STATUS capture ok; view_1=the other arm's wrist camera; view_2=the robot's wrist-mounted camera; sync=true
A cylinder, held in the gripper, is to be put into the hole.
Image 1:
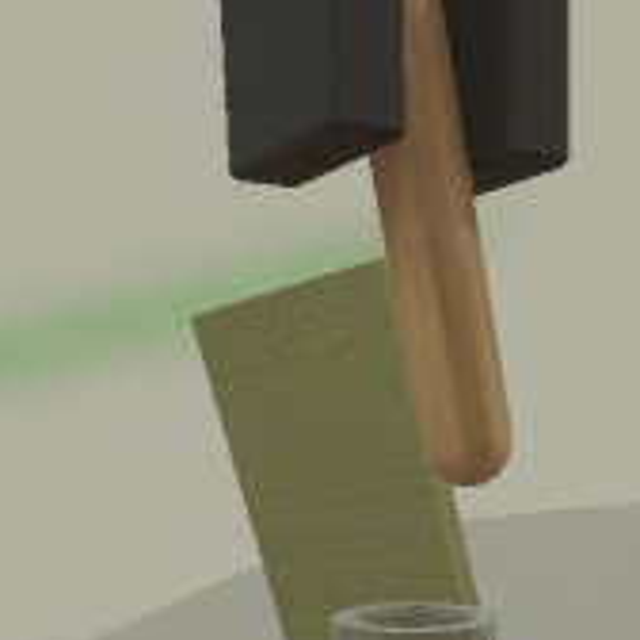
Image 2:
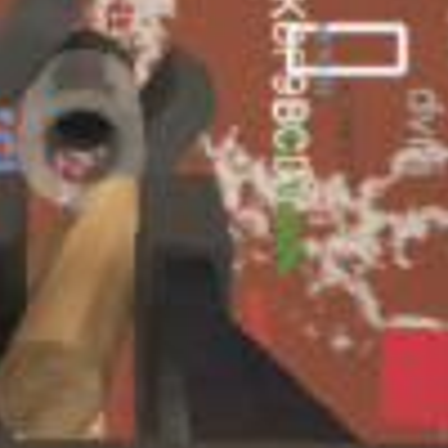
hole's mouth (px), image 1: (414, 616)
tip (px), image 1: (474, 486)
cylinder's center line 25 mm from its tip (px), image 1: (417, 159)
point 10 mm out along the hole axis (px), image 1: (414, 493)
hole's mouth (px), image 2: (81, 149)
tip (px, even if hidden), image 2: (127, 204)
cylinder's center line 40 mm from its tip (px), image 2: (61, 360)
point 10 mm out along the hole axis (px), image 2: (81, 184)
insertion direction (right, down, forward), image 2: [-0.03, -0.30, 0.95]
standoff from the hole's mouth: 10.5 mm
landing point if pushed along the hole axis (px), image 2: (124, 167)
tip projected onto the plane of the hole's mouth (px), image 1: (473, 614)

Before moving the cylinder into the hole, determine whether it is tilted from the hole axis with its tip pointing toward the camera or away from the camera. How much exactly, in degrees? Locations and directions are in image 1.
0°

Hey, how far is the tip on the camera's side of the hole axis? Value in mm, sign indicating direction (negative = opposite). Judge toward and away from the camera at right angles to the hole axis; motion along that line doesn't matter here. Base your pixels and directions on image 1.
-1.2

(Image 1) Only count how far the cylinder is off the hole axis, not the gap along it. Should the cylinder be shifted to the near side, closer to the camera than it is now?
Yes

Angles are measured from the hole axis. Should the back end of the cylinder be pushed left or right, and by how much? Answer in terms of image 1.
Right, 11°

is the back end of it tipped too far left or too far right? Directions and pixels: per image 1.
left

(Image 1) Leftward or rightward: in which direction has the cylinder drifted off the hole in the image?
Rightward

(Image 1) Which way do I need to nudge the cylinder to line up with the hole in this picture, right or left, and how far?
Left, 4.9 mm
